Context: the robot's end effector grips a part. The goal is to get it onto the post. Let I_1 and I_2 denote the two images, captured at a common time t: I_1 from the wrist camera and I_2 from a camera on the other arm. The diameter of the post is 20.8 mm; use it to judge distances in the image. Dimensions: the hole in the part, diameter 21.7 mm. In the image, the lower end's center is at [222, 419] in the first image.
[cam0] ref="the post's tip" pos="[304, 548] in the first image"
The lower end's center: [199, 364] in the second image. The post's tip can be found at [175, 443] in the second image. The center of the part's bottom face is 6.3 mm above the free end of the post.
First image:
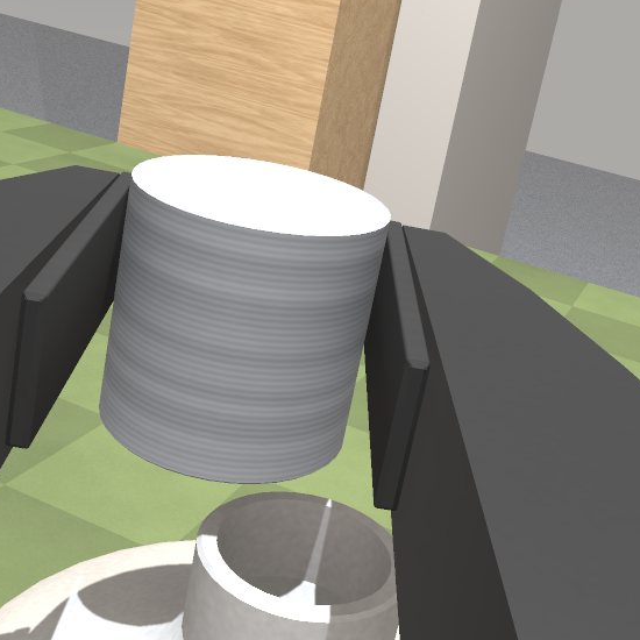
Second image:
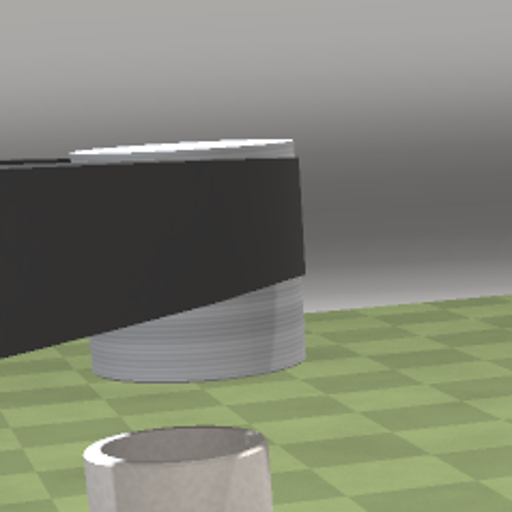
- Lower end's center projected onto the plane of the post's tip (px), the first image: [213, 473]
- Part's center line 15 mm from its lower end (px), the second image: [189, 235]
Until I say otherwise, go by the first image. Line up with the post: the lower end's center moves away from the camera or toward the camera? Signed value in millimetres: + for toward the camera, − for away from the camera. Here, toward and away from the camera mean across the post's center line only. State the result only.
10.6
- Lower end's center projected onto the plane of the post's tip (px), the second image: [204, 417]
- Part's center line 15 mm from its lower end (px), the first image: [246, 285]
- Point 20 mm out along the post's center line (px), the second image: [159, 261]
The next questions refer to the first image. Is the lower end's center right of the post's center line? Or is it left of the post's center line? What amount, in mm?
Left, 10.4 mm
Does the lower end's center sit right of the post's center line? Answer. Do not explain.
No
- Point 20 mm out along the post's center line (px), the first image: [343, 359]
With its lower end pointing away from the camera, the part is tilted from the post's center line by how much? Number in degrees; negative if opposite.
0
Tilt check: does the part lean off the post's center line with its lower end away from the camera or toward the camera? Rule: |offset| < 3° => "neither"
neither
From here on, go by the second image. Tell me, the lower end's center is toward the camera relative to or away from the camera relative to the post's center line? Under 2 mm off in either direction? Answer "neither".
Away
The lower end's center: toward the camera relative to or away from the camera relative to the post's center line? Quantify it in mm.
Away, 14.5 mm
